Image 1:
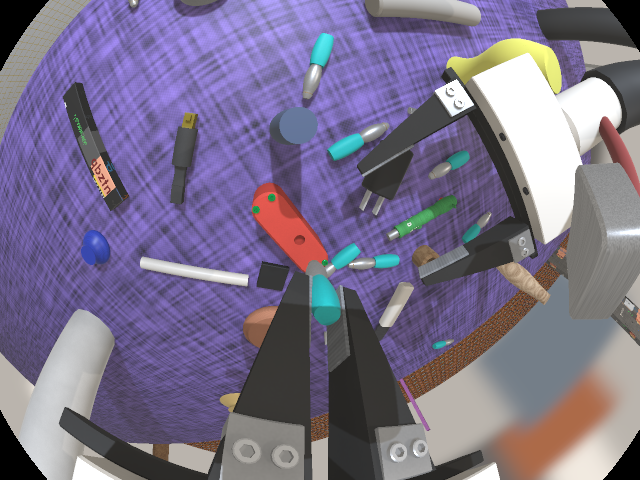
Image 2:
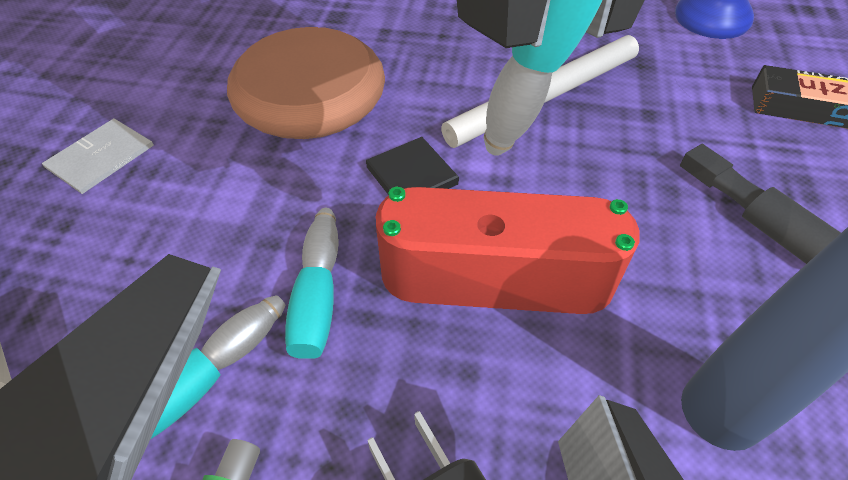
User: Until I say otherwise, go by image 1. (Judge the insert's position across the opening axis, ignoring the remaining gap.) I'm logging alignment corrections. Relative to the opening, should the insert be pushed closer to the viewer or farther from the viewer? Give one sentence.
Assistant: It should be pushed closer to the viewer.

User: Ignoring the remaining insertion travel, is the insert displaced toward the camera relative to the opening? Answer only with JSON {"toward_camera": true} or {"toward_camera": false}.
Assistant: {"toward_camera": false}

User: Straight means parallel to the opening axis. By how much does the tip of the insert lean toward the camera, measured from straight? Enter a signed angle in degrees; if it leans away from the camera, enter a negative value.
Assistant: -12°

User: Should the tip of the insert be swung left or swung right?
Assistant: It should be swung left.

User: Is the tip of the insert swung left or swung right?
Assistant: It's swung right.

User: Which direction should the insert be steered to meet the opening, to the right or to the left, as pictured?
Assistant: It should be steered to the left.

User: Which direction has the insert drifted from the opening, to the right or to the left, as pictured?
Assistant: It has drifted to the right.
